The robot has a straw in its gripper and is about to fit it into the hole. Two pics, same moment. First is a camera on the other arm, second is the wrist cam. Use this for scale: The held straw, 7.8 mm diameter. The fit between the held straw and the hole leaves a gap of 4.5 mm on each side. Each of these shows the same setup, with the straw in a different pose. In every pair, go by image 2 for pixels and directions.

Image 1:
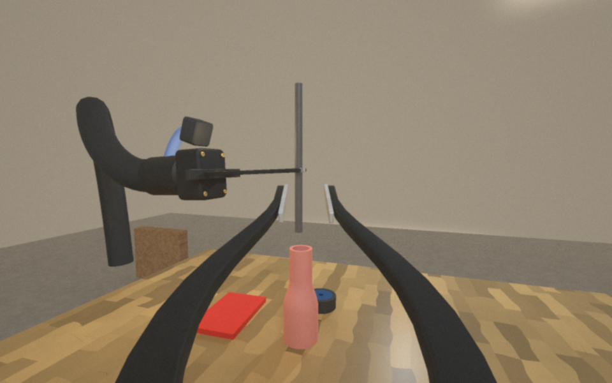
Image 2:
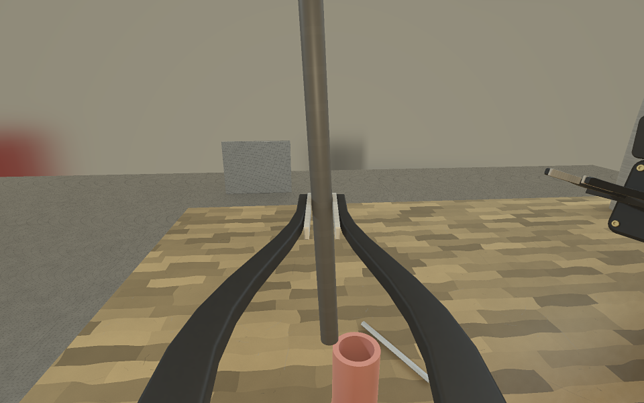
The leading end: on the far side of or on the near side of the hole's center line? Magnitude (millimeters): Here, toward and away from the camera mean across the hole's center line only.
9.3 mm to the near side

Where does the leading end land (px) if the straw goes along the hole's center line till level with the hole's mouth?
(329, 361)

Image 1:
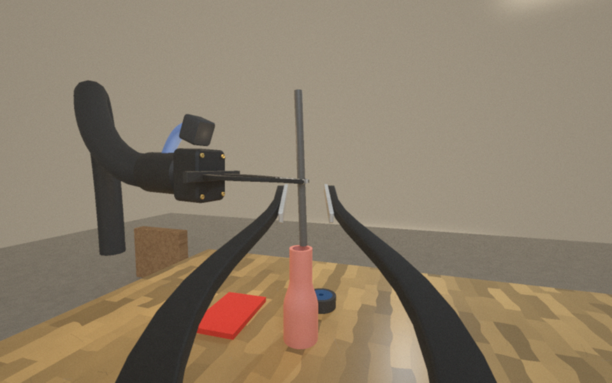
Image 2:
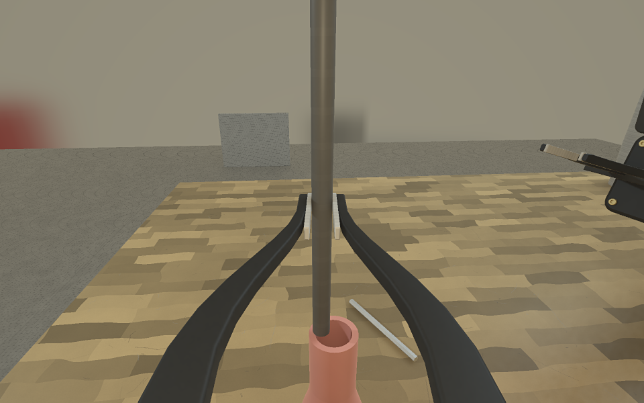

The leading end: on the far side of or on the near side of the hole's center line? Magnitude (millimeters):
0.3 mm to the far side

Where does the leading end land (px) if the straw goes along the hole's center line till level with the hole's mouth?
(321, 332)
